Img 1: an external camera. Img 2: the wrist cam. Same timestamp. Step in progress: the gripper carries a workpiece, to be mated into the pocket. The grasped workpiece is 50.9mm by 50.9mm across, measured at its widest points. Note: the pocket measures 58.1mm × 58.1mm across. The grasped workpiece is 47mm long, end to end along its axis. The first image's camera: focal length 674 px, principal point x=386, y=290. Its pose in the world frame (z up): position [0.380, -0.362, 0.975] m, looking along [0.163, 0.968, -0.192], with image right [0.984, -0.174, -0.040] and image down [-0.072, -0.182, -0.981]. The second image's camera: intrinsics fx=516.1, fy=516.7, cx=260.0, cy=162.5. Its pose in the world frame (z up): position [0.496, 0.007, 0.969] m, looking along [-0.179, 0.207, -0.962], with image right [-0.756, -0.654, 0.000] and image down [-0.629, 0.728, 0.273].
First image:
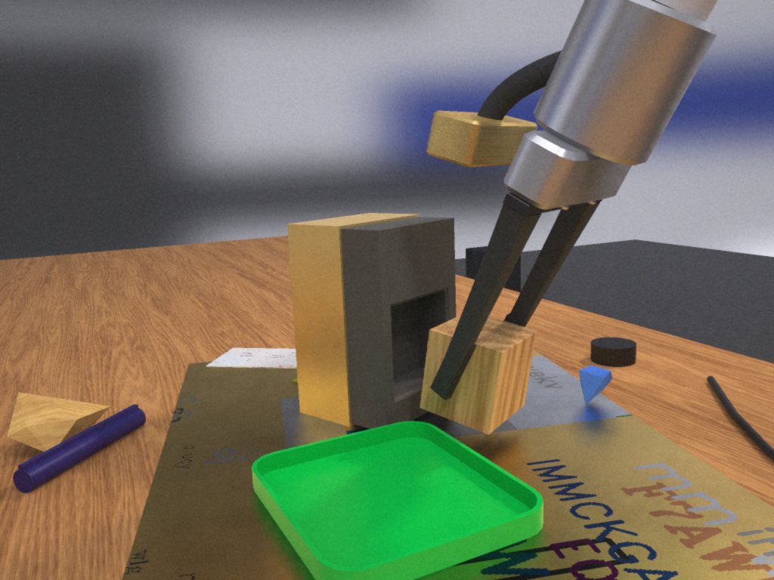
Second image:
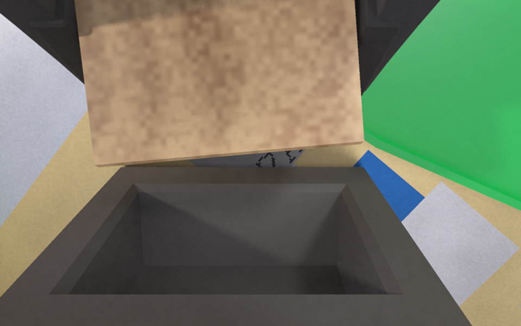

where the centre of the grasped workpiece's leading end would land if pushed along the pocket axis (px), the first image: x=422, y=353
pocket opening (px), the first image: x=422, y=342
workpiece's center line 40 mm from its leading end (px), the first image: x=503, y=377
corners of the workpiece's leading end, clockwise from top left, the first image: x=429, y=329, x=468, y=311, x=458, y=381, x=419, y=406
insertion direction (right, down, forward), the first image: [-0.78, -0.09, 0.63]
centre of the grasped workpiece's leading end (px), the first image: x=444, y=357

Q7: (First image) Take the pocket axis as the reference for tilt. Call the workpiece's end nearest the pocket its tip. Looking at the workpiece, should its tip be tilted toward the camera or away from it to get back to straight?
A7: away

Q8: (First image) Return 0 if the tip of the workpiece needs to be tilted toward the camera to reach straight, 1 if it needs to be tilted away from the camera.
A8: 1
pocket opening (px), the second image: x=234, y=225
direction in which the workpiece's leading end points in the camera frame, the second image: [0.09, 0.99, 0.10]

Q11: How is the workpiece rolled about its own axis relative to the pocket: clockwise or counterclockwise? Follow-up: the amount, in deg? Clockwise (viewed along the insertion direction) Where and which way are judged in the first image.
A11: 0°
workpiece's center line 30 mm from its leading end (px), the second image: x=224, y=17
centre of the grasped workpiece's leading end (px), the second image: x=236, y=146
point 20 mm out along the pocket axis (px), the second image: x=233, y=141

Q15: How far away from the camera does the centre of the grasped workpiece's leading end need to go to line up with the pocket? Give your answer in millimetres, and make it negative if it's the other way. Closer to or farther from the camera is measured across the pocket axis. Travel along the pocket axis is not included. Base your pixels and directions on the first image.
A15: -2.2

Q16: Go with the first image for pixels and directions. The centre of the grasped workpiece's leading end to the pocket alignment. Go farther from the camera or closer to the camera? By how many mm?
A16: closer, 2.2 mm
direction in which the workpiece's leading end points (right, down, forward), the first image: [-0.82, -0.24, 0.51]
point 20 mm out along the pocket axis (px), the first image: x=448, y=347
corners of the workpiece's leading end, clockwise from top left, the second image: x=98, y=167, x=154, y=147, x=328, y=132, x=360, y=144
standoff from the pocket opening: 17.0 mm

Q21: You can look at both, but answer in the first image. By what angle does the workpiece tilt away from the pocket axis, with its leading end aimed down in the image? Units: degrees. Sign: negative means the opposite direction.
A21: -8
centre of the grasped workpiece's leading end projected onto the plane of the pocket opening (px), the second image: x=237, y=213

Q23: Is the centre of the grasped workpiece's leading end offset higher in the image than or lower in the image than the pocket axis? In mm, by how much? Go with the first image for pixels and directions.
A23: lower, 6.8 mm

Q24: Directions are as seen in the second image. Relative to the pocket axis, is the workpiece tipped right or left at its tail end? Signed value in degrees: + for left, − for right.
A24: 5

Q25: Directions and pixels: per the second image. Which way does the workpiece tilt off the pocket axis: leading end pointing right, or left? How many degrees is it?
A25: right, 5°

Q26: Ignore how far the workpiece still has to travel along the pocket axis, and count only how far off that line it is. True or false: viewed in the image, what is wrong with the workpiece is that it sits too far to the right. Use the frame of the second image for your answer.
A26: True

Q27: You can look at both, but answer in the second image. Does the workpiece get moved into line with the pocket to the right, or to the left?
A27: left
